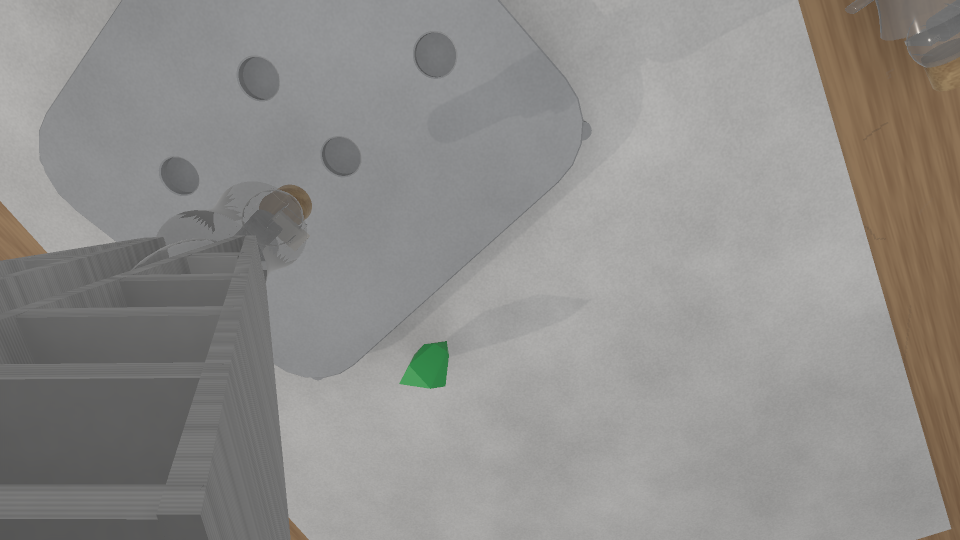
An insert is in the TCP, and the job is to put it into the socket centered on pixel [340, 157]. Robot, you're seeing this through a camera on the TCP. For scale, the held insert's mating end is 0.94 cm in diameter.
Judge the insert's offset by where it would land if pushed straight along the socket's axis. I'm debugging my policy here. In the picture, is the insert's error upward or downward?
Downward
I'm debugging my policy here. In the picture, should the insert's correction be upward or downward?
Upward
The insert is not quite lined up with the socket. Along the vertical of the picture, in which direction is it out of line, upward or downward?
Downward
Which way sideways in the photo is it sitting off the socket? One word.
left
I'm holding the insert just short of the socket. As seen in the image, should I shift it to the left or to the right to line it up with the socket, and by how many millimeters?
To the right, 7.2 mm
